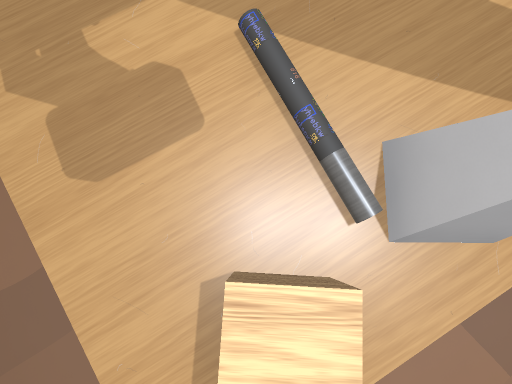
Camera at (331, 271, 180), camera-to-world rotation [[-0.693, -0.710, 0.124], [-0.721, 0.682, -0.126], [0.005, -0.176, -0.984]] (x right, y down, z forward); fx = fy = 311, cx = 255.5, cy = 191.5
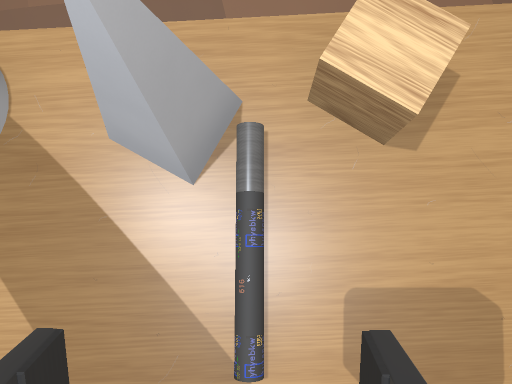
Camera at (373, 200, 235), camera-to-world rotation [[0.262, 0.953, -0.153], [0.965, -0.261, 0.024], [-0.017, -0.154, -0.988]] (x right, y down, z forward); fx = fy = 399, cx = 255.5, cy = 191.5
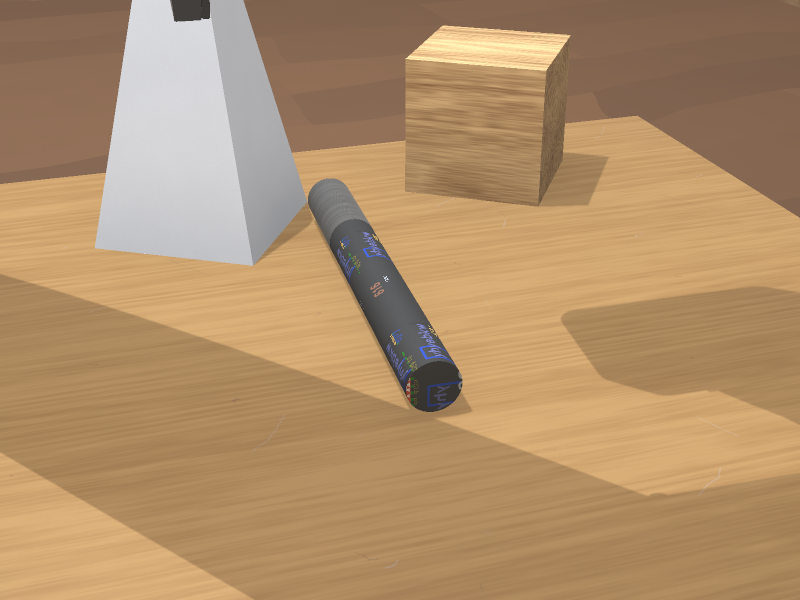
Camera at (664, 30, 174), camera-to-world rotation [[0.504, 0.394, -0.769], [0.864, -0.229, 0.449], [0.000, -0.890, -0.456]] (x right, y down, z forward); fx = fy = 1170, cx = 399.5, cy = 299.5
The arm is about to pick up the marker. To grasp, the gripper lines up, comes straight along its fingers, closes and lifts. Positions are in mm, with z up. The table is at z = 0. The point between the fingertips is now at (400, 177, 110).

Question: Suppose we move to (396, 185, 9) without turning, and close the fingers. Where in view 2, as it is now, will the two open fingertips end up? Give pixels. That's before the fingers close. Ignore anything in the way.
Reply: (168, 302) and (326, 302)

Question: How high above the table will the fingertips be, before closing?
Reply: 9 mm

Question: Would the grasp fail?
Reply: No.

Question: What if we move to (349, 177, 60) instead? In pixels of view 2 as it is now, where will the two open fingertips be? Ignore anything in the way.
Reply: (100, 214) and (297, 214)

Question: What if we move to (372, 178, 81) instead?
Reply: (91, 267) and (321, 267)

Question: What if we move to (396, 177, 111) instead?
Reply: (64, 351) and (356, 353)

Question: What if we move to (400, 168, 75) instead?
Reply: (89, 344) and (315, 346)

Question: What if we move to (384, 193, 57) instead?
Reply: (154, 284) and (354, 285)

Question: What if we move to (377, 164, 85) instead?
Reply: (54, 292) and (290, 293)

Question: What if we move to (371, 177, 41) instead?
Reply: (126, 264) and (307, 264)
